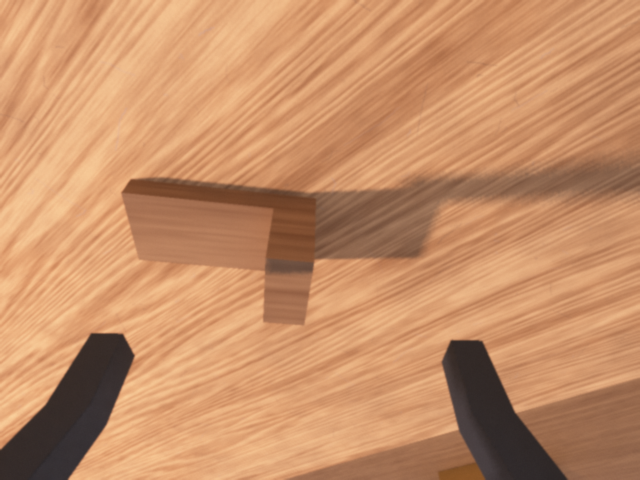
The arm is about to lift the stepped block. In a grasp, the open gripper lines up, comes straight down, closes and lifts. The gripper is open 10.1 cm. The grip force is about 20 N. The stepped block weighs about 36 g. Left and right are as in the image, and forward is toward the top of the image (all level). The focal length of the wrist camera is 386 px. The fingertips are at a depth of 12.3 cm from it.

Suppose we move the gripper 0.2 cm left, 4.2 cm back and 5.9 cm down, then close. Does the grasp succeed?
No.
